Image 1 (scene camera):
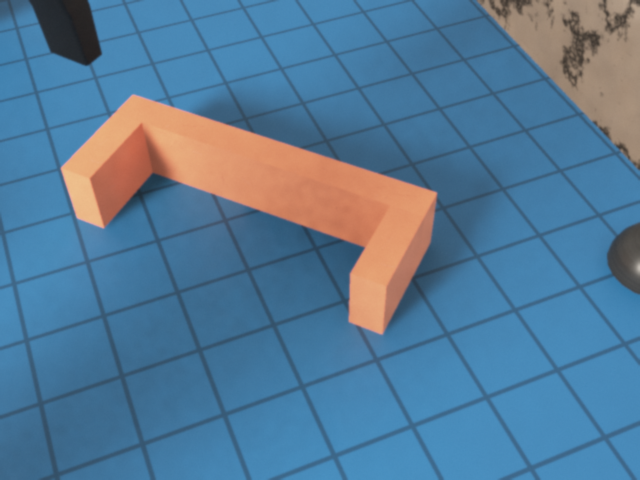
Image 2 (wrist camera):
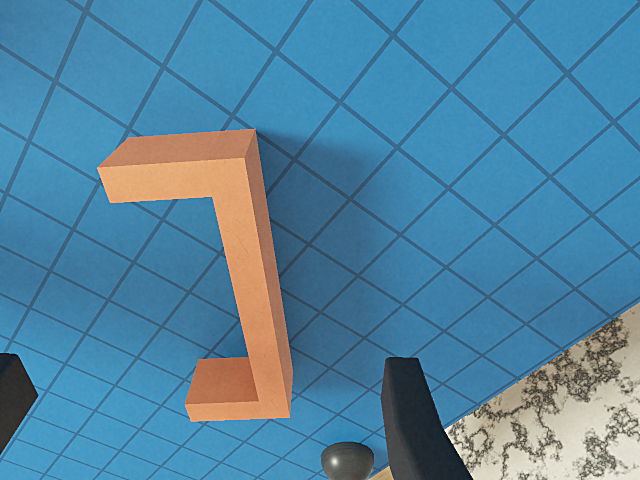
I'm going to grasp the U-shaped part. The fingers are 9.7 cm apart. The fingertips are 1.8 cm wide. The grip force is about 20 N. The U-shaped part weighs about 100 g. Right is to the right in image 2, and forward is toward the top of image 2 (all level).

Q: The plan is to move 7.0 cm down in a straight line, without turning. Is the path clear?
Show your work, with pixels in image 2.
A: Path of the gripper's tip: (205, 378) to (244, 238)
Height above the table: 10.4 cm to 3.3 cm
Nothing is in the way.
Answer: Yes
